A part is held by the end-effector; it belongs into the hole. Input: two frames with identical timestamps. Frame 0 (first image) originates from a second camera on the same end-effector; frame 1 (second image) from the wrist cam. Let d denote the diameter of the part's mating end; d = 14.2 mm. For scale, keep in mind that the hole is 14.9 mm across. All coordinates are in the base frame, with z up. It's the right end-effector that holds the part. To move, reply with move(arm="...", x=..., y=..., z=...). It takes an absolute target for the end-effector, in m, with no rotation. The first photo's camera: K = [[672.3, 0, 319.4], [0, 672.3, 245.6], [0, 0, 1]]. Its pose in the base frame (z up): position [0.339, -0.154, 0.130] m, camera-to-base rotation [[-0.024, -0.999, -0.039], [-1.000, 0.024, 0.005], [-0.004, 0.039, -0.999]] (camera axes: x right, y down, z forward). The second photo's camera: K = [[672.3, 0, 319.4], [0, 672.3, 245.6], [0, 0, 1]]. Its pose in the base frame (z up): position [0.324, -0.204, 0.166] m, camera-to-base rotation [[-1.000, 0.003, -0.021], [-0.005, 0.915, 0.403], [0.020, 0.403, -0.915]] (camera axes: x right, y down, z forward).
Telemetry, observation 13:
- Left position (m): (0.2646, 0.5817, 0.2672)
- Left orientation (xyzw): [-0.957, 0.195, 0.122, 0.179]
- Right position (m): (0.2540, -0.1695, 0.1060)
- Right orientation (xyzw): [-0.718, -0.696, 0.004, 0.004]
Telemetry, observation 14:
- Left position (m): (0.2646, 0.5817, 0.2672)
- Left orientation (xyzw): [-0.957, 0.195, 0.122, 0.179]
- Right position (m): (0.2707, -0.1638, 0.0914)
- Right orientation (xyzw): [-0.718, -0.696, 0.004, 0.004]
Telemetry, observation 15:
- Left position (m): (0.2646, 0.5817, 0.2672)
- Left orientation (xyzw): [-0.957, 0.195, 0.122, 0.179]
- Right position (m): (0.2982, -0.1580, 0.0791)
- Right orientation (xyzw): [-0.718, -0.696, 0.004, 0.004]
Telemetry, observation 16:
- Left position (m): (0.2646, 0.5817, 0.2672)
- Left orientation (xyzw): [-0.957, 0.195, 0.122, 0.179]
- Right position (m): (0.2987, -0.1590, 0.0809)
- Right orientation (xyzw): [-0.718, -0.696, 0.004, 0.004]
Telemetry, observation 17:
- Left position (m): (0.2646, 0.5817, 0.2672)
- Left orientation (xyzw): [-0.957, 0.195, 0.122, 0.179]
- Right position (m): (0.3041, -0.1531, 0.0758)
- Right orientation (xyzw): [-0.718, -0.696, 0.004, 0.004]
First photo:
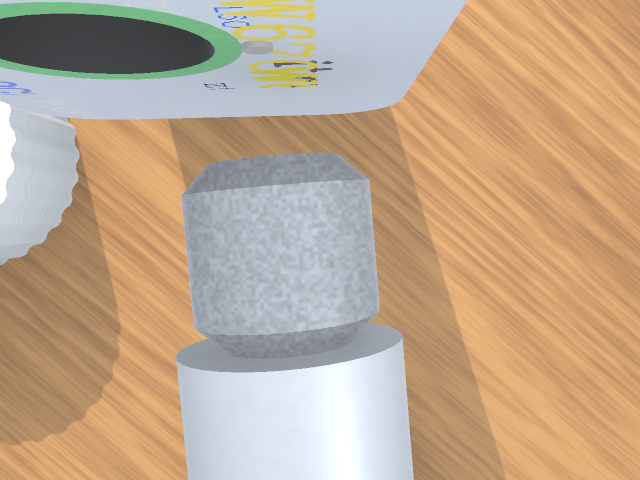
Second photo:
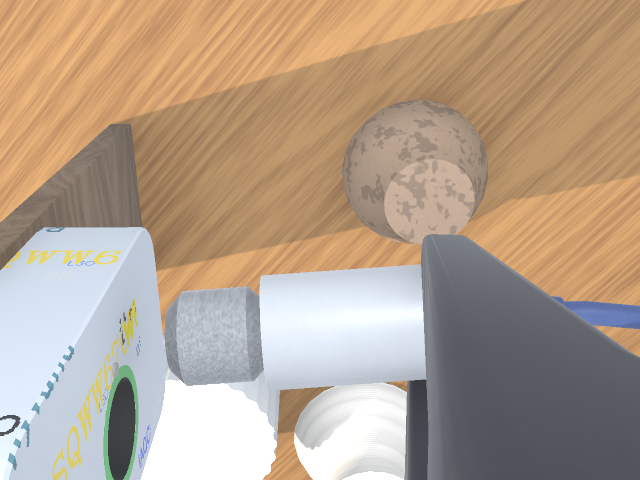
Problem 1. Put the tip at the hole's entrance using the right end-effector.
move(arm="right", x=0.3108, y=-0.1426, z=0.0833)

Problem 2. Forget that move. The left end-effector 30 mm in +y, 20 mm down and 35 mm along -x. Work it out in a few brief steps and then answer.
Now at (0.2646, 0.5817, 0.2672)
Move by (-0.0350, 0.0300, -0.0200)
x: 0.2646 - 0.0350 = 0.2296
y: 0.5817 + 0.0300 = 0.6117
z: 0.2672 - 0.0200 = 0.2472
Final answer: move(arm="left", x=0.2296, y=0.6117, z=0.2472)
